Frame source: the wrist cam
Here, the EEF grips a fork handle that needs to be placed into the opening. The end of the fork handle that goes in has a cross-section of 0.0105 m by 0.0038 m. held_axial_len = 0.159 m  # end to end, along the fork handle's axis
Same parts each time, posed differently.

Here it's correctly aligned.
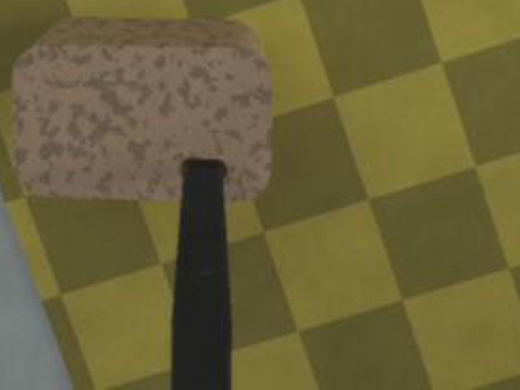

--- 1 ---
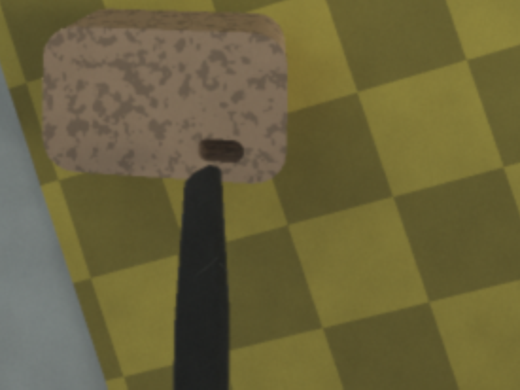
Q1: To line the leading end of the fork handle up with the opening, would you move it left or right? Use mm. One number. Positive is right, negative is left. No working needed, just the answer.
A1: 3.2

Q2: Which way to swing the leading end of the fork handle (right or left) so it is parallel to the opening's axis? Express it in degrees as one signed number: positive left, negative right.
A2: -6

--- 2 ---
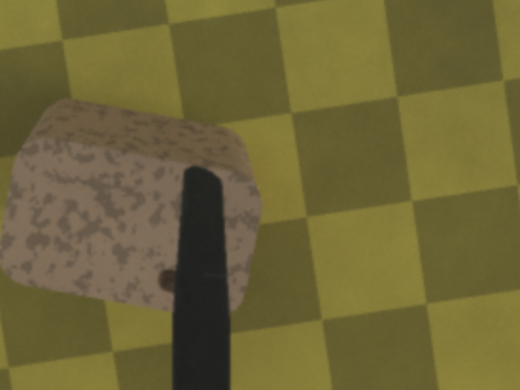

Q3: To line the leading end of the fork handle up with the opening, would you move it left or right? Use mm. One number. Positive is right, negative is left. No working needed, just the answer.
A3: -7.6

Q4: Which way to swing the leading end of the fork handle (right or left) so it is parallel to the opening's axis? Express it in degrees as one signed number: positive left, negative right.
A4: 3

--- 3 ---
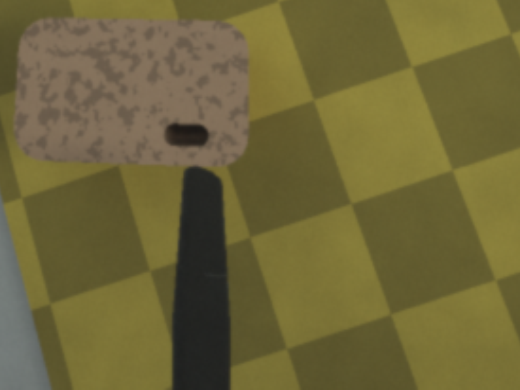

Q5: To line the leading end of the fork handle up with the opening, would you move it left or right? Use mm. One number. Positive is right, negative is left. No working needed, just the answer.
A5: -5.3

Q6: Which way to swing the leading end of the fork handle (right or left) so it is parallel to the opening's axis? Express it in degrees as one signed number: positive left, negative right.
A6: -2
